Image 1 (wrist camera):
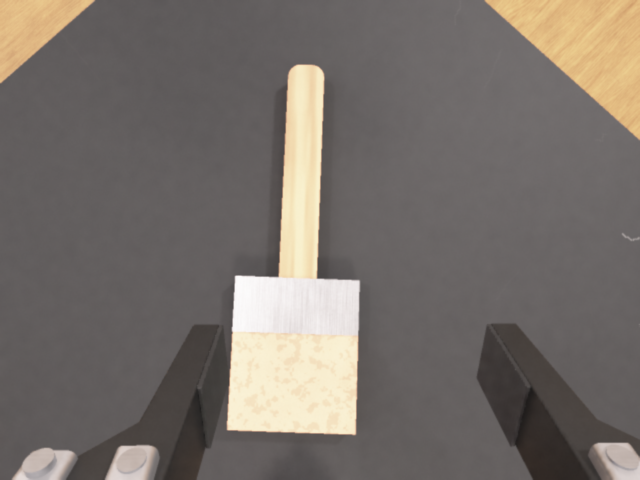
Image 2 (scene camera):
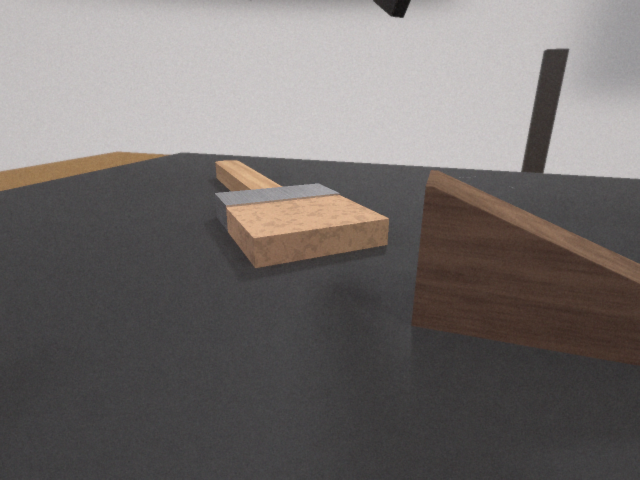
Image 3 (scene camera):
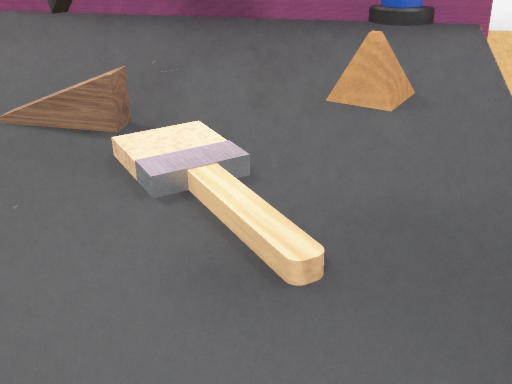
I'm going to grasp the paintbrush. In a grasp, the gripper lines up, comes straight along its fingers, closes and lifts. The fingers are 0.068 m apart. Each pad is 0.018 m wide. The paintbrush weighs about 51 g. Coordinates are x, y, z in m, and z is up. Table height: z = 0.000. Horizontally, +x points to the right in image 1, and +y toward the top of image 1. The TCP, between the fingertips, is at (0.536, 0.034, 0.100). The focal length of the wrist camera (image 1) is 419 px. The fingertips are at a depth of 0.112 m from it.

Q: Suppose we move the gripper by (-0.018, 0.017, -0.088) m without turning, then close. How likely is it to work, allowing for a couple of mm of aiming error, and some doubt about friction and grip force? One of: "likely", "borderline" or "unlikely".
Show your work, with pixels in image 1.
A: Open fingertips: (228, 286) and (370, 286)
Their height above the table: 0.012 m
Way in: clear.
The fingers overlap it by 0.006 m from their tips.
Width at the pads: 0.059 m
Once gripped, the pads press on it head-on.
Weight: about 51 g
Center of mass: (297, 286)
The pads can hold that.
Answer: likely
